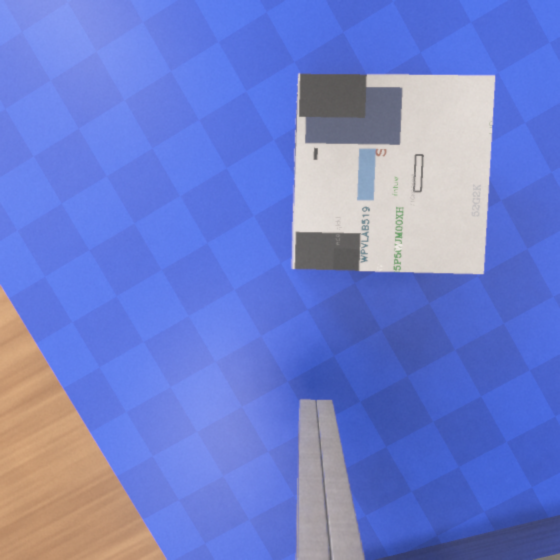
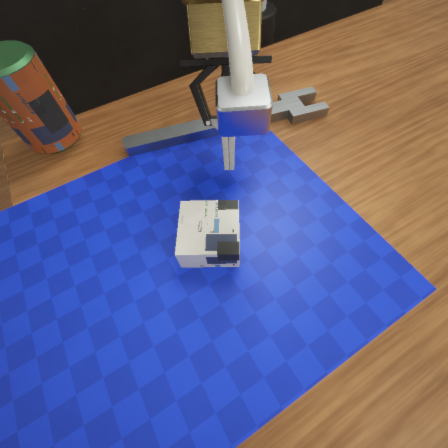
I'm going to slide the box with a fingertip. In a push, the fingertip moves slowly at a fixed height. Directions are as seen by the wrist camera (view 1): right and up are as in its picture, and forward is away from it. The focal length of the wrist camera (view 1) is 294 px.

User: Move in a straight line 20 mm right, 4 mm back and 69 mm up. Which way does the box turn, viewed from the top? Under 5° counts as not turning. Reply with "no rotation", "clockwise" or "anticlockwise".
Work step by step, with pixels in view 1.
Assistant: The push goes from (314, 420) to (372, 226).
In view 1, it goes mostly up.
The center of mass is at (376, 188). Projected to the push's height, it's at (381, 183).
The push's line passes through the center of mass.
Pushing up, through the center of mass, slides it with almost no turn.
Answer: no rotation

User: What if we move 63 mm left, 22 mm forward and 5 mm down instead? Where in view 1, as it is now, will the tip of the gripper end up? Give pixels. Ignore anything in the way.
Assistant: (163, 407)

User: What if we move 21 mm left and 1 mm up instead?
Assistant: (255, 418)
